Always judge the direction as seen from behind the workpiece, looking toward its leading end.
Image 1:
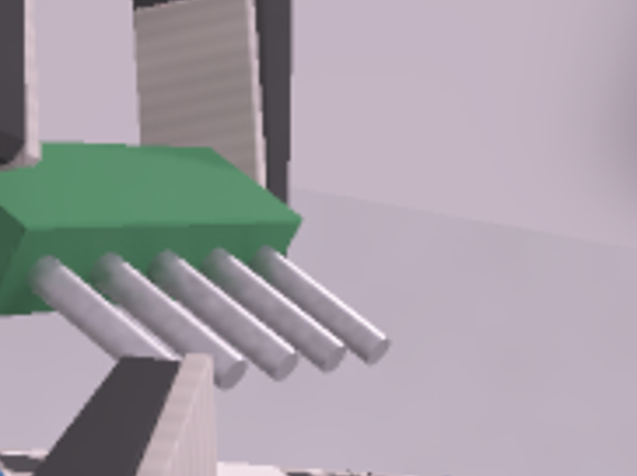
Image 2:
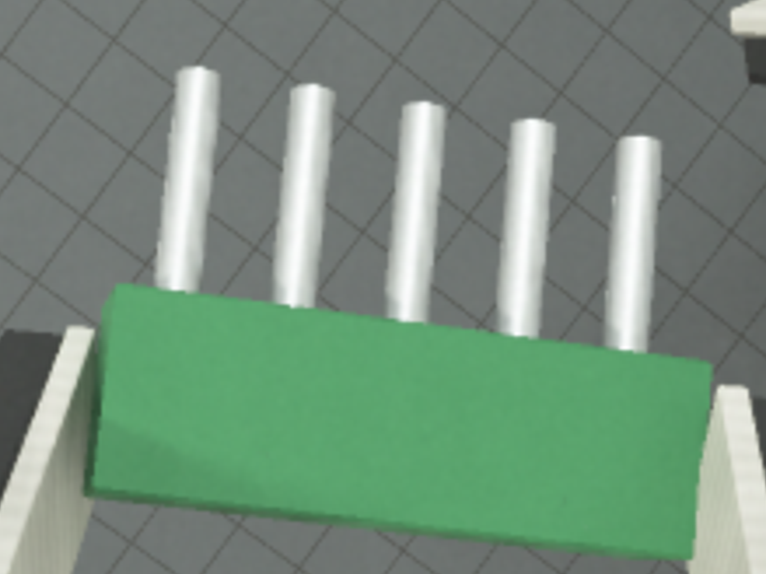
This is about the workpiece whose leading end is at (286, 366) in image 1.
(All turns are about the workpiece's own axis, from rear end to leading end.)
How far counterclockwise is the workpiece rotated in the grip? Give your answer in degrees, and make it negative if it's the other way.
-15
